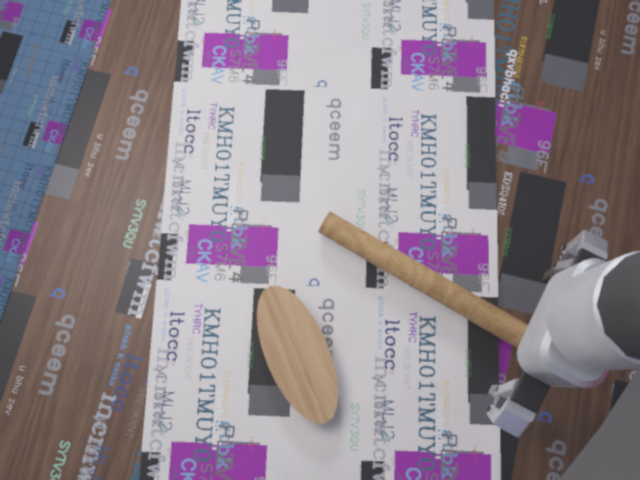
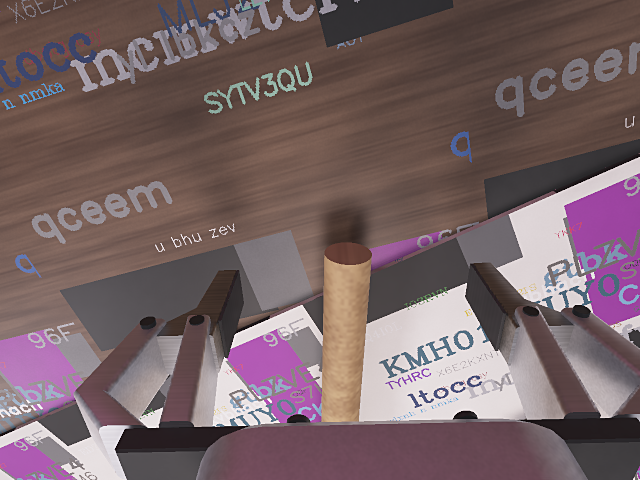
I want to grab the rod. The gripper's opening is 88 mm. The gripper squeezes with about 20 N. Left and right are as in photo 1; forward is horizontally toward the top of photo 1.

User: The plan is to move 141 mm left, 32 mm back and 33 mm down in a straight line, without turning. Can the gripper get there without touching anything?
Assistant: No.
